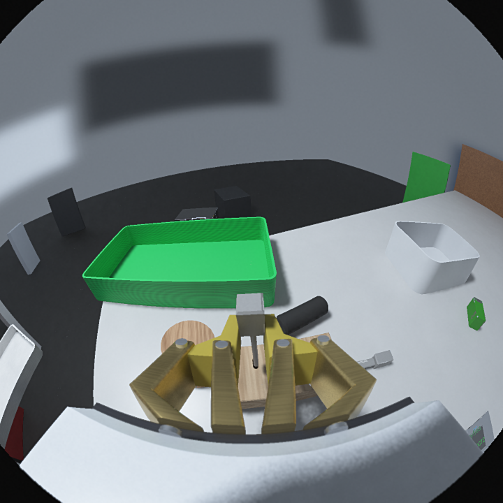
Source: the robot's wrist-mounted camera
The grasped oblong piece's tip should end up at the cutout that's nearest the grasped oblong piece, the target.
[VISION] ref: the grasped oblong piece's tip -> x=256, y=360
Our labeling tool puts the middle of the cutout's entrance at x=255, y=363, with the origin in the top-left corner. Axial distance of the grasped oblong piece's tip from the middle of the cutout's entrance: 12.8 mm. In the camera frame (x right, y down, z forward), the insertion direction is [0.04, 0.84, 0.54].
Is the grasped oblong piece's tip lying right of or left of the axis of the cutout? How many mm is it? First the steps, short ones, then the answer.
Leading end at x=256, y=360, cutout at x=255, y=363
Gap along the axis ≈ 12.8 mm
Pushed straight in, it lands at x=256, y=367
Its miss has a component of 0.7 px right
Scale that way ≈ 1.42 px/mm
Offset = 0.7 / 1.42 = 0.5 mm
So: Right, 0.5 mm

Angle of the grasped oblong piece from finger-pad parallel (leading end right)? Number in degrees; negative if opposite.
3

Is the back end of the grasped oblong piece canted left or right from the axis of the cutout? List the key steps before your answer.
Leading end at x=256, y=360
50 mm back along its center line: x=251, y=319
If it were straight, that would be at x=255, y=318
The difference has a component of 4.3 px left
At about 2.2 px/mm, that's 4.3 / 2.2 = 2.0 mm
Its back end leans asin(2.0 / 50) = 2° that way, so its leading end points right
So: Left

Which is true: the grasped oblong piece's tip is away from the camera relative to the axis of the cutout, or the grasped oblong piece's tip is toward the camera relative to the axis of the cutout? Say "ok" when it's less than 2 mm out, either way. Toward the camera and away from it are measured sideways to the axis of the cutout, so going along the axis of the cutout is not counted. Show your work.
Leading end at x=256, y=360, cutout at x=255, y=363
Gap along the axis ≈ 12.8 mm
Pushed straight in, it lands at x=256, y=367
Its miss has a component of 4.5 px toward the camera
Scale that way ≈ 1.24 px/mm
Offset = 4.5 / 1.24 = 3.6 mm
So: Toward

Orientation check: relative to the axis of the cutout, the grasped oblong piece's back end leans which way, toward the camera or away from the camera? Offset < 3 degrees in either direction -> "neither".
neither
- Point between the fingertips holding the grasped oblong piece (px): x=252, y=329
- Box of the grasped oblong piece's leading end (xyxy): [253, 355, 258, 366]
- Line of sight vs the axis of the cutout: 22 degrees
